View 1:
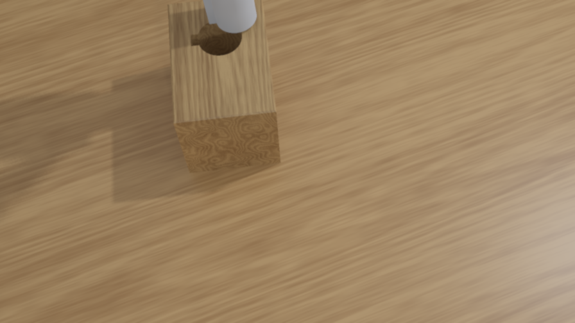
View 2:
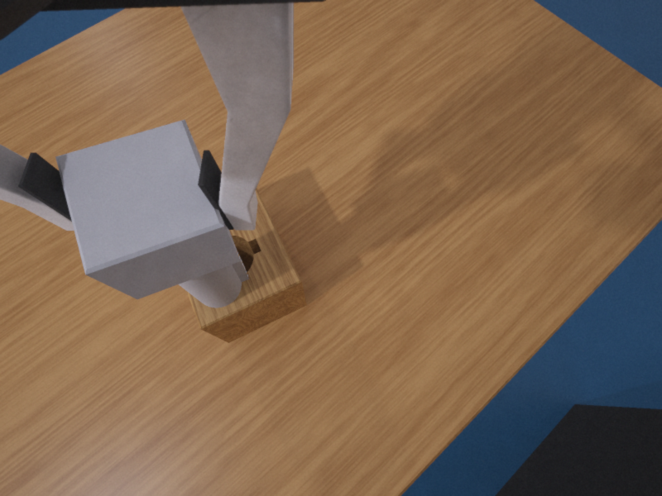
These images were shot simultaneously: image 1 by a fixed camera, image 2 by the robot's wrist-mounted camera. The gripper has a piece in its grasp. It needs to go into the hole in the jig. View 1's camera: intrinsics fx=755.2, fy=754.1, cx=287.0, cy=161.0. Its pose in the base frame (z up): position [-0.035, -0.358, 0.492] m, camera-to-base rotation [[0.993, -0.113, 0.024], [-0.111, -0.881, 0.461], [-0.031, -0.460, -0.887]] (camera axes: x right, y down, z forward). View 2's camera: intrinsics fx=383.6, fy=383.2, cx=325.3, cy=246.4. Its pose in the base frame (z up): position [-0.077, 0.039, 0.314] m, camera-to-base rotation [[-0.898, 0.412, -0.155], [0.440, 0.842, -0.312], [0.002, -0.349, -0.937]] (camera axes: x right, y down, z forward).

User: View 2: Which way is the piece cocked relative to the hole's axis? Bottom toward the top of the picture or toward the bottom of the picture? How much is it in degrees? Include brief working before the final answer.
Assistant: Bottom at [218, 284]
50 mm back along its center line: [198, 261]
If it were straight, that would be at [190, 257]
The difference has a component of 3.7 px toward the bottom of the picture
At about 2.05 px/mm, that's 3.7 / 2.05 = 1.8 mm
Its top leans asin(1.8 / 50) = 2° that way, so its bottom points toward the top of the picture
=> 2 deg up
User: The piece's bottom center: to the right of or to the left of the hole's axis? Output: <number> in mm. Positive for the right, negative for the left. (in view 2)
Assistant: -4.8
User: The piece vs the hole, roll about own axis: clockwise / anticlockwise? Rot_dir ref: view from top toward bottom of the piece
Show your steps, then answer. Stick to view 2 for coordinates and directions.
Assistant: Across its bottom, its midline runs from [191, 294] to [243, 275]
Matched to the hole, that would run from [192, 296] to [243, 273]
So it's rolled about 3° clockwise
=> clockwise
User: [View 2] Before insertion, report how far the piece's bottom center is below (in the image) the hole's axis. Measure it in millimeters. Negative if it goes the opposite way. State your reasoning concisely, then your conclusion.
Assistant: Bottom at [218, 284], hole at [229, 257]
Gap along the axis ≈ 1.7 mm
Pushed straight in, it lands at [218, 285]
Its miss has a component of 28.2 px toward the bottom of the picture
Scale that way ≈ 1.6 px/mm
Offset = 28.2 / 1.6 = 17.6 mm
=> 17.6
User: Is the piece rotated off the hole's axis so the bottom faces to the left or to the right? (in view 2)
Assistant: left
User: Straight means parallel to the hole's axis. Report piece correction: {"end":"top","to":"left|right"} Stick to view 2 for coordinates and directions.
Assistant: {"end":"top","to":"left"}
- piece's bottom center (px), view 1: [236, 17]
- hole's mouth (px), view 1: [219, 37]
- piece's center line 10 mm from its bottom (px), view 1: [233, 6]
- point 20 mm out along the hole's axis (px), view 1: [216, 18]
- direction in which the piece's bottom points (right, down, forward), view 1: [0.09, 0.51, 0.85]
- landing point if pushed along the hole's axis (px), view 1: [236, 18]
